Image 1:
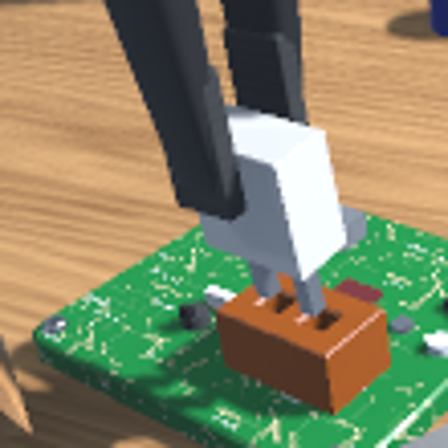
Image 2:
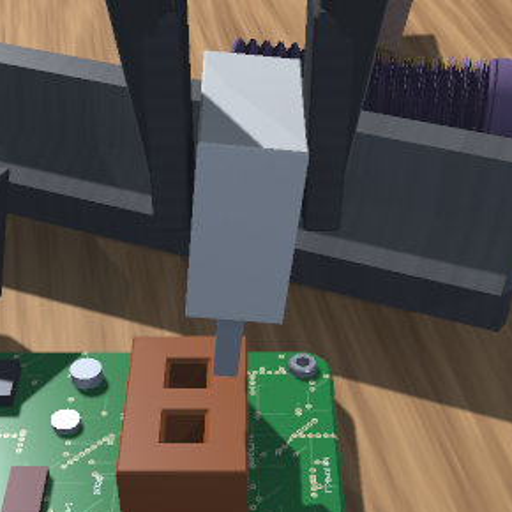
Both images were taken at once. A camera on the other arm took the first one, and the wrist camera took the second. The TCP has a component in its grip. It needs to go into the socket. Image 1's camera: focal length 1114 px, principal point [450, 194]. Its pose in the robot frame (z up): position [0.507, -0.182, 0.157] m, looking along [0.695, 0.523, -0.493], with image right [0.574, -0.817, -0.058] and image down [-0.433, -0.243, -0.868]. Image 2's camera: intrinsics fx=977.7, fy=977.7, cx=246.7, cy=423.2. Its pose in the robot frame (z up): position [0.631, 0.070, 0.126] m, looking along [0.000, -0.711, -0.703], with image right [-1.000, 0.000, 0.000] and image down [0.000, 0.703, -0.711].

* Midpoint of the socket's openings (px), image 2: [186, 398]
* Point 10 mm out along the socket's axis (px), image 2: [183, 348]
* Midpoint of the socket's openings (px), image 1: [299, 308]
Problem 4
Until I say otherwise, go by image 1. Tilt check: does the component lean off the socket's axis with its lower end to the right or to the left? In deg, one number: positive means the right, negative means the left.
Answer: +4
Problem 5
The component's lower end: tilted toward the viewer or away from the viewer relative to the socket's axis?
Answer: Away
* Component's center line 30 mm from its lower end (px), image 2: [245, 166]
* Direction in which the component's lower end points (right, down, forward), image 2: [-0.10, 0.71, 0.70]
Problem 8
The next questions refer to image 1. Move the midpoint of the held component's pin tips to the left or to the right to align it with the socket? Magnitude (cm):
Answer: Right, 0.14 cm
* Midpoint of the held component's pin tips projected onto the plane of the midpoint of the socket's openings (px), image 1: [295, 331]
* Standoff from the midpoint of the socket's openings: 0.75 cm
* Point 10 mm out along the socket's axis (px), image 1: [292, 269]
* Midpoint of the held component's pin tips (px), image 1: [290, 300]
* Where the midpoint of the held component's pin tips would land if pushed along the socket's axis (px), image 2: [226, 378]
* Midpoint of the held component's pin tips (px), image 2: [226, 342]
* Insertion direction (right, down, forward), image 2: [0.00, 0.71, 0.70]
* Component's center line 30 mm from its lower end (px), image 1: [259, 176]
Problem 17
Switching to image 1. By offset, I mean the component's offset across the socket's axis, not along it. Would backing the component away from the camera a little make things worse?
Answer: No
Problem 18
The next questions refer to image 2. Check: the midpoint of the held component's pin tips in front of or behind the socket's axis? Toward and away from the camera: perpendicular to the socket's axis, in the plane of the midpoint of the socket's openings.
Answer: Behind
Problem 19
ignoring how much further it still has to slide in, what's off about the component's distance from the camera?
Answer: it's too far
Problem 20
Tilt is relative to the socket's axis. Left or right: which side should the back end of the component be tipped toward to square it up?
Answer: Left
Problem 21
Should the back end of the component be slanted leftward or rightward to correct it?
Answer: It should be slanted leftward.
